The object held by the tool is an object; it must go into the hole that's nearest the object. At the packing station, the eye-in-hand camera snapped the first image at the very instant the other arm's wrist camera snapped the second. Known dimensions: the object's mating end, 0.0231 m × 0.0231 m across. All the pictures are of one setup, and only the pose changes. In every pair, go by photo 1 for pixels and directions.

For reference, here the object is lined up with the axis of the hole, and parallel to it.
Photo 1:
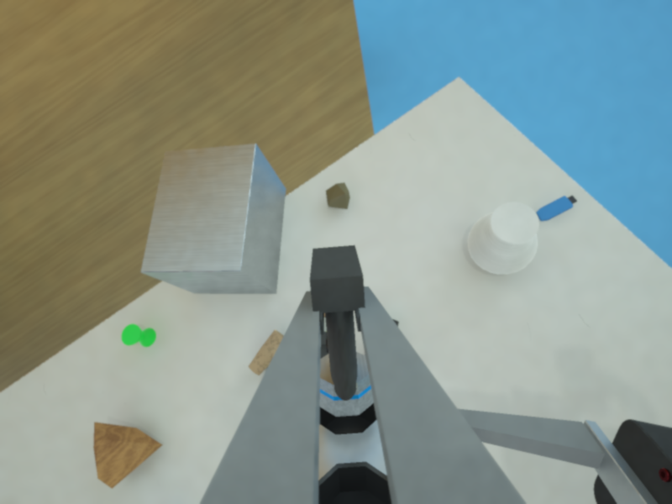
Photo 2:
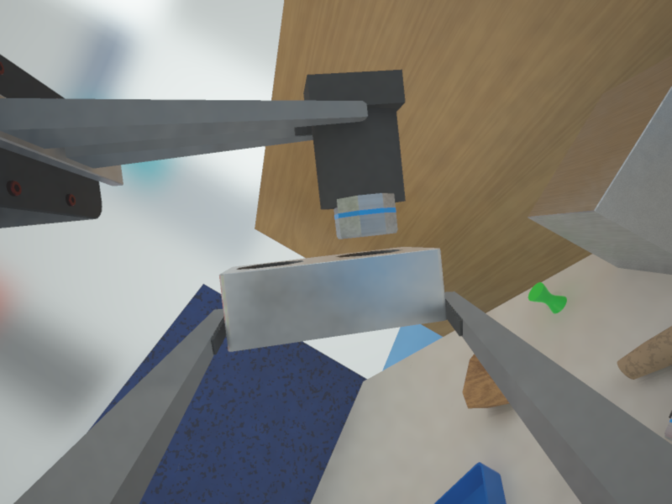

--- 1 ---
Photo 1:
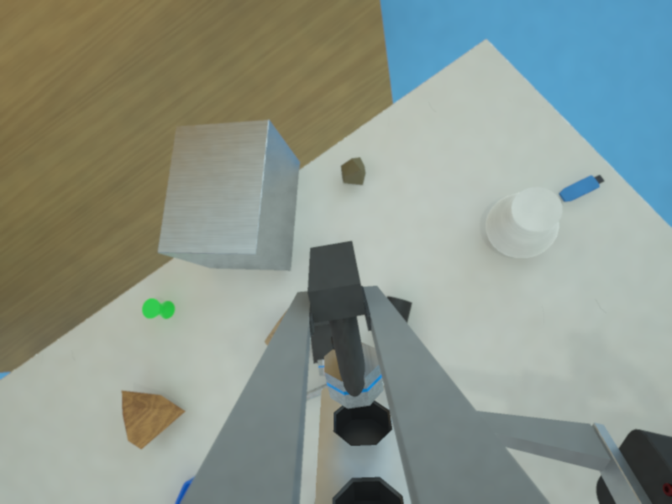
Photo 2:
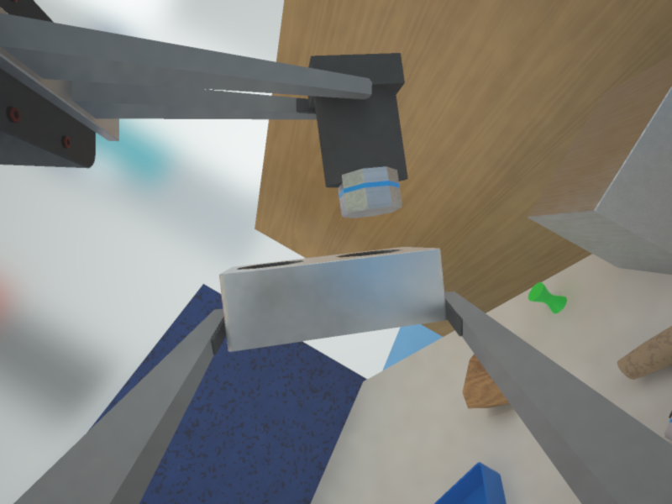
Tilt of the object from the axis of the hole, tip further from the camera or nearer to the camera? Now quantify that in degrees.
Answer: 1 deg further

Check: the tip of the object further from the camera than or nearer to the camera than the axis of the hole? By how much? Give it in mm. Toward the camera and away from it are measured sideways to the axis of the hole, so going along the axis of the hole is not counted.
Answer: 3.4 mm further

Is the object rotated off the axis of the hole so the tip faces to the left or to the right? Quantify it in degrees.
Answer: 5 deg right

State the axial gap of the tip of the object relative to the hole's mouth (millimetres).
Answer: 16.3

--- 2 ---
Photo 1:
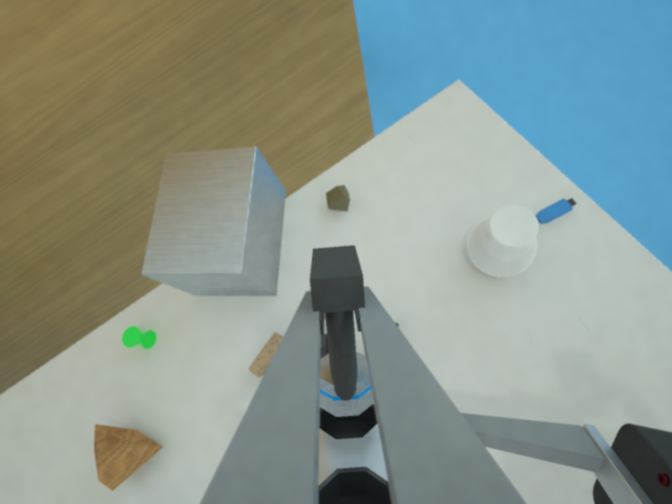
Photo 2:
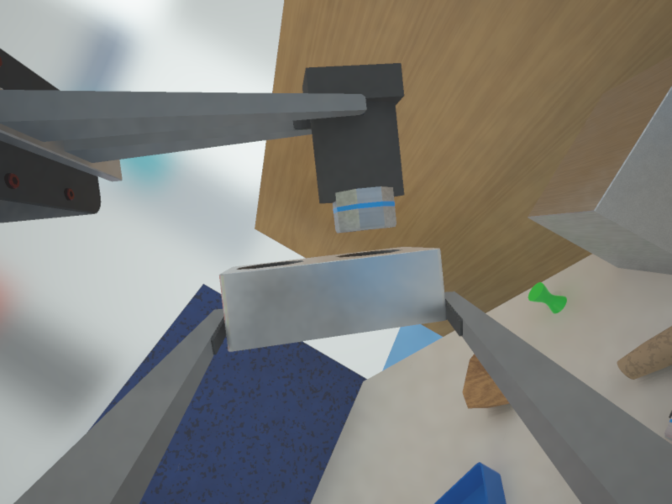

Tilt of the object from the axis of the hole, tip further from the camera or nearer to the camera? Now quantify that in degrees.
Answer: 0 deg

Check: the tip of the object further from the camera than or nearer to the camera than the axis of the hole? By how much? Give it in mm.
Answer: 0.3 mm nearer

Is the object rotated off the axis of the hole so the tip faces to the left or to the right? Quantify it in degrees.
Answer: 0 deg

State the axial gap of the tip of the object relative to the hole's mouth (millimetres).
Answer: 9.5

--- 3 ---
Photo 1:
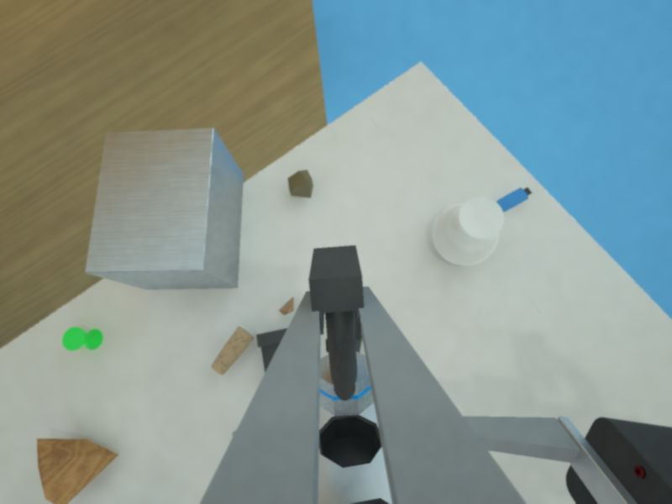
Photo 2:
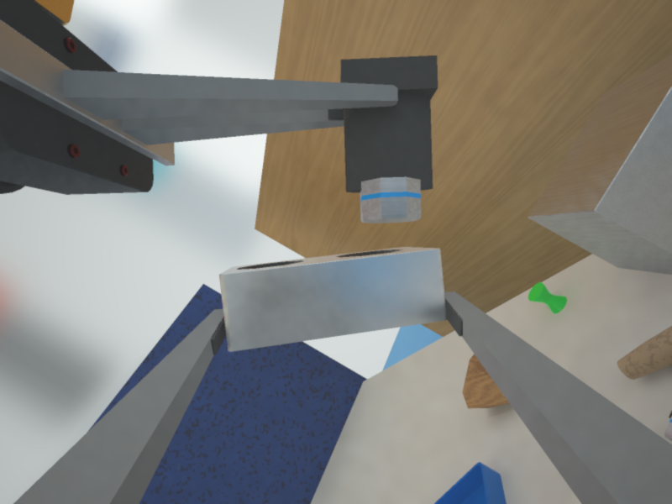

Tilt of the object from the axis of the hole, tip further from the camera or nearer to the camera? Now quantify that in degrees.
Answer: 4 deg nearer

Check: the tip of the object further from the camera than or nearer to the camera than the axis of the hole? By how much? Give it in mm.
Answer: 10.1 mm further

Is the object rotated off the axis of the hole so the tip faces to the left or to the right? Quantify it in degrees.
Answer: 2 deg right

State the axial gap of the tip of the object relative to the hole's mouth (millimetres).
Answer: 12.1

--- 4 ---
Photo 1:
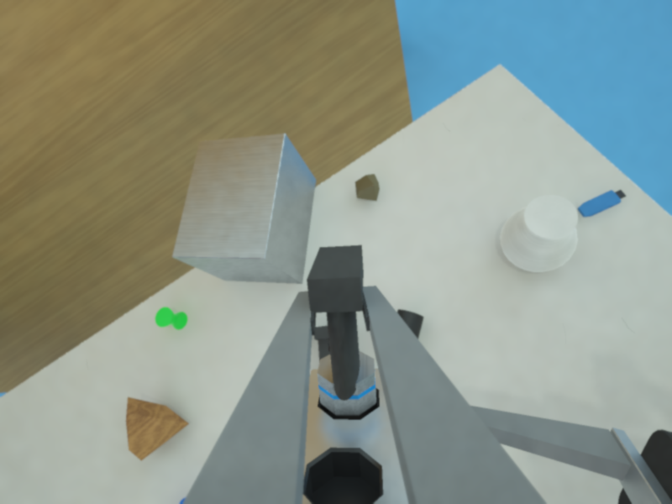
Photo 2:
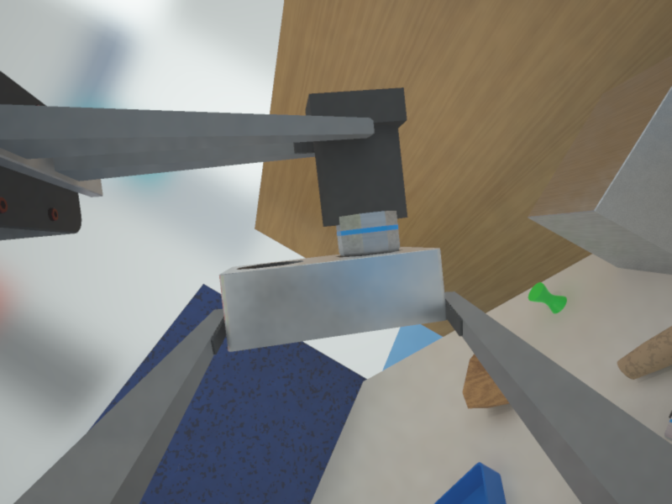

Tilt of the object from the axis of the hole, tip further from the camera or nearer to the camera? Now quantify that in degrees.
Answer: 0 deg

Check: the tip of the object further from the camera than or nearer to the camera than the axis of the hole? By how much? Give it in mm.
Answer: 0.3 mm further

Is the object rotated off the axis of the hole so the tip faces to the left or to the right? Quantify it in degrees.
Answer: 0 deg

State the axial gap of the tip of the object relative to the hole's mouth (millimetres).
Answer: 0.2

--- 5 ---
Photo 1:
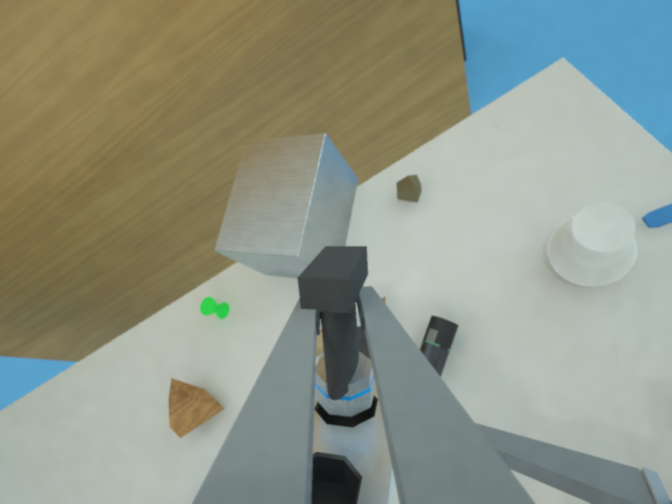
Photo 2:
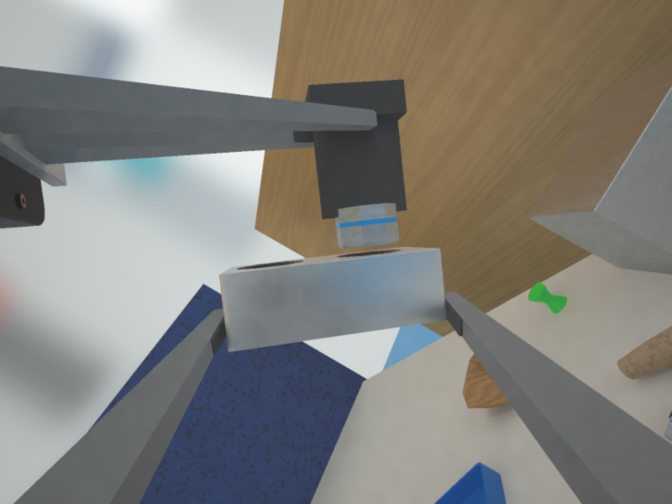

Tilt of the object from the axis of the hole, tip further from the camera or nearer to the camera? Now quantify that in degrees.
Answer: 0 deg

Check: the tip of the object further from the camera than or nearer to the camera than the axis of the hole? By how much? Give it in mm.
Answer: 0.2 mm further

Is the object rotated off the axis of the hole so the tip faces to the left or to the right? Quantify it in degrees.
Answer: 0 deg

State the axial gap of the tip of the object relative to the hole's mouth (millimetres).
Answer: 3.2
